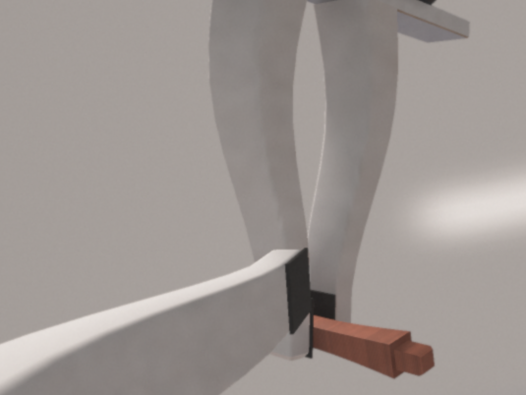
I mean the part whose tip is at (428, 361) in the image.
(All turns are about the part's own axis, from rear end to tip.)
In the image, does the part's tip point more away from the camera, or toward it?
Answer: toward

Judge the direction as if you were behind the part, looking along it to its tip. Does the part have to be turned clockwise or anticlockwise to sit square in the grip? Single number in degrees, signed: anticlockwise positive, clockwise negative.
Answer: 14

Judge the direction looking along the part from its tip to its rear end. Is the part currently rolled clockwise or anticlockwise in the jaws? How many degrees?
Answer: 14° anticlockwise
